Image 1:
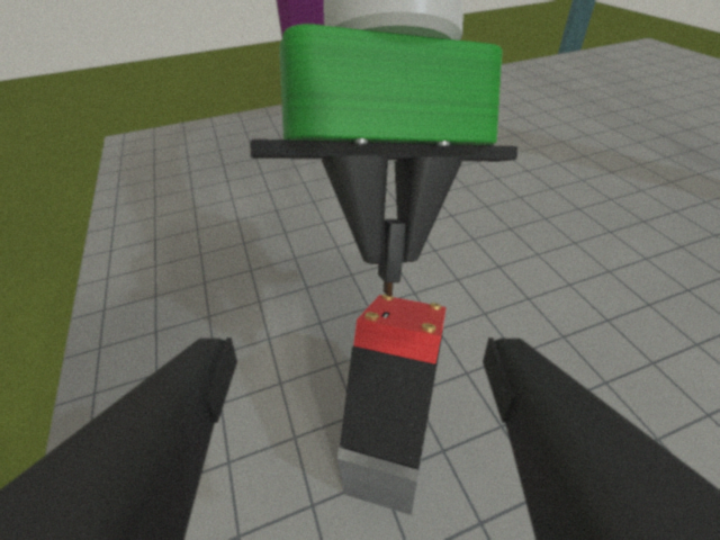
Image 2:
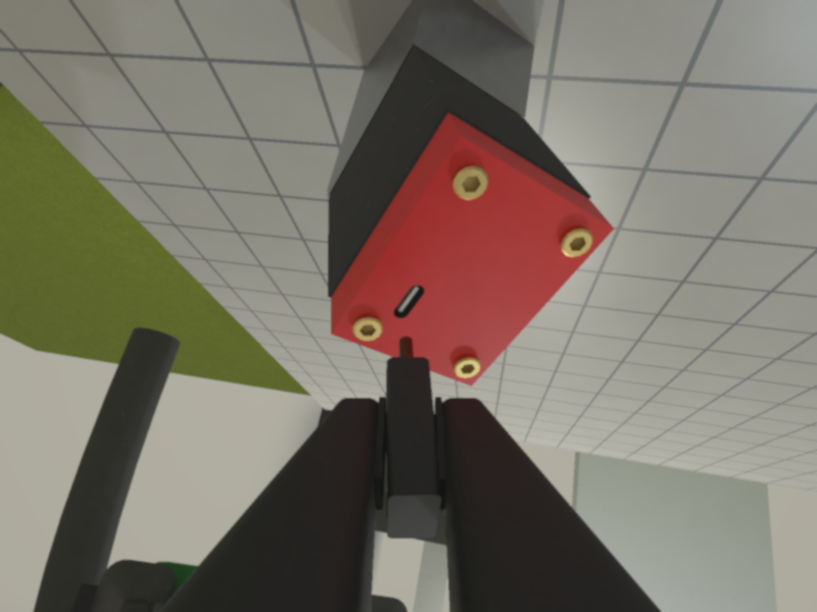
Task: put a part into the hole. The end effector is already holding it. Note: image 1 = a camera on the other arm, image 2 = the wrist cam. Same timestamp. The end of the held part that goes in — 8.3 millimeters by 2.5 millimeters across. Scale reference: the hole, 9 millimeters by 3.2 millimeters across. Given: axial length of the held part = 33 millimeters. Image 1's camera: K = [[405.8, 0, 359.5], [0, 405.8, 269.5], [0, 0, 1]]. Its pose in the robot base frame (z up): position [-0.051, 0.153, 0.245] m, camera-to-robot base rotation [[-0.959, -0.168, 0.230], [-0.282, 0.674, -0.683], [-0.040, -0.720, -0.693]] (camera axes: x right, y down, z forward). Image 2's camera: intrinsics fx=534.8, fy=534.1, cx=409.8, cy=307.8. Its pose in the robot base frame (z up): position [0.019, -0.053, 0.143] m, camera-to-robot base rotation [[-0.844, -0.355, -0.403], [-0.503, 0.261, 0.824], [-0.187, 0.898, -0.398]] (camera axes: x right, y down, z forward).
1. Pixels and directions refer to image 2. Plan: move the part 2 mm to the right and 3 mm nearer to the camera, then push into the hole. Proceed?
Not yet. Swing the part's back end 5 degrees to the right and 2 degrees nearer to the camera, pivoting on its tip. Twist it 30 degrees clockwise, as seen from its back end. Then make that move, and guide it straight in.
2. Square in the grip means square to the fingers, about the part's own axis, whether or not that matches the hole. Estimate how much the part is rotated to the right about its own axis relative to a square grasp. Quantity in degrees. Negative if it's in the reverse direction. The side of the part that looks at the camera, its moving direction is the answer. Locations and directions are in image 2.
3
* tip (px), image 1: (387, 293)
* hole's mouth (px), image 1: (385, 314)
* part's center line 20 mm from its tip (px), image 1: (391, 250)
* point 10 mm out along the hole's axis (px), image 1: (388, 293)
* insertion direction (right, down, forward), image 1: [-0.12, 0.97, 0.21]
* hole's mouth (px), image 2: (408, 302)
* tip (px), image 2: (405, 351)
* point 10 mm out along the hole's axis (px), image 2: (415, 334)
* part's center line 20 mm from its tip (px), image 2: (409, 441)
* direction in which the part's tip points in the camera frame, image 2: [-0.04, -0.65, 0.75]
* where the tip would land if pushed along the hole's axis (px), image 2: (399, 314)
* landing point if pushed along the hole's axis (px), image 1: (384, 316)
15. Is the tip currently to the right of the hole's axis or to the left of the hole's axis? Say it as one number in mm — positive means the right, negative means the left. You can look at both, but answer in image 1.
-1
